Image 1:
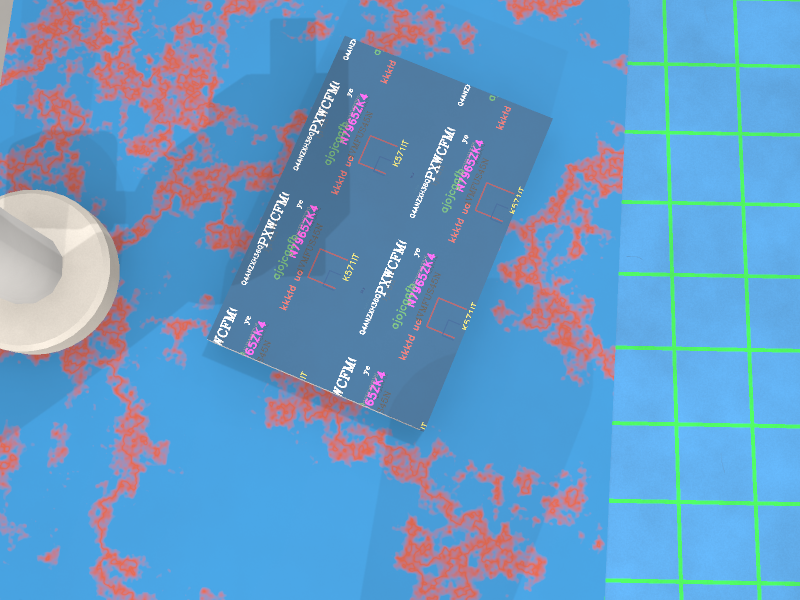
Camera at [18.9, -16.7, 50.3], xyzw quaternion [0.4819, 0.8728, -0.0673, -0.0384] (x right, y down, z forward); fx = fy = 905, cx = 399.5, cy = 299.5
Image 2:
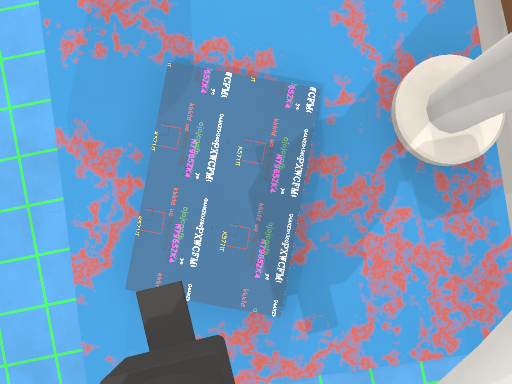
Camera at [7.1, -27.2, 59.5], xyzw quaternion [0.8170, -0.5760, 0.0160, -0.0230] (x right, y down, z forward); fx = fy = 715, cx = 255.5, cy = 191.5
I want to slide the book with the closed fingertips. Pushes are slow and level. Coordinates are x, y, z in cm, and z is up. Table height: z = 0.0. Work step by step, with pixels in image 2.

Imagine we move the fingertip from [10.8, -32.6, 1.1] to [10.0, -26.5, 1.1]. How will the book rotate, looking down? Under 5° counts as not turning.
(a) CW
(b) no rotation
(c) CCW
Center of mass: [224, 189]
Path: [333, 212] to [260, 196]
Looking along the push, its line passes 0.1 cm right of the center of mass.
That leaves almost no lever to turn it.
Answer: b
